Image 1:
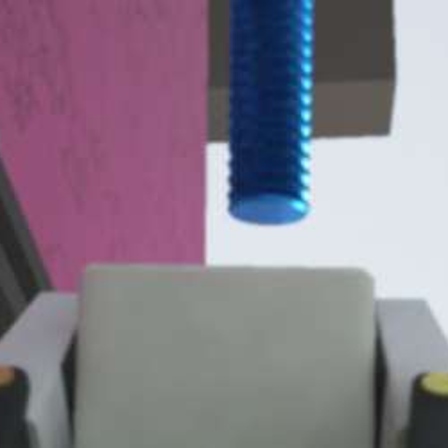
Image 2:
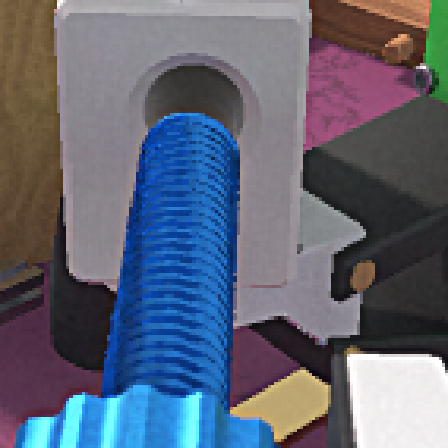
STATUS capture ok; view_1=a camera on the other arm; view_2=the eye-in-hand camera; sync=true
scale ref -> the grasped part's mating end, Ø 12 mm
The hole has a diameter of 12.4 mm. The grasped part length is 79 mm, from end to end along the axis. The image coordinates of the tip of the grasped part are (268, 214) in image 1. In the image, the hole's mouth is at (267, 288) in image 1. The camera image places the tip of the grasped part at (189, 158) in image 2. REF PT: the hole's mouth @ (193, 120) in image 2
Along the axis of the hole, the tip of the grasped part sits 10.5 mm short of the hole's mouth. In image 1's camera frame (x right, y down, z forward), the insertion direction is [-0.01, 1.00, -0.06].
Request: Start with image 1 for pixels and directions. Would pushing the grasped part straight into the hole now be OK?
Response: Yes. It's lined up and straight, so push it straight in.
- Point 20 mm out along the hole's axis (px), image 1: (269, 148)
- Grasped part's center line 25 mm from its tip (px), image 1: (270, 41)
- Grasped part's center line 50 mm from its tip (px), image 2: (165, 404)
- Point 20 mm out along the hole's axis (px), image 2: (185, 196)
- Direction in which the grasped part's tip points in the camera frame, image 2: [0.04, -0.66, 0.75]
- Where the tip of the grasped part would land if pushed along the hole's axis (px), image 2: (193, 120)
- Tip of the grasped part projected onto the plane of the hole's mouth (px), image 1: (266, 287)
